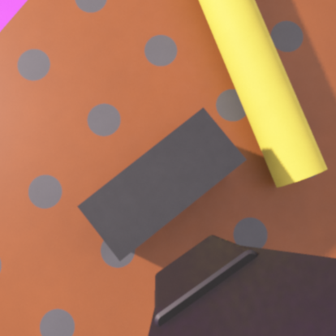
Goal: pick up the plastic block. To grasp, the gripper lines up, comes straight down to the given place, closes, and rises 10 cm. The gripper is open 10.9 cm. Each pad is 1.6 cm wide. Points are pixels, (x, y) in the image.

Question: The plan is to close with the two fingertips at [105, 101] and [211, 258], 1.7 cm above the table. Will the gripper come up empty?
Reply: No
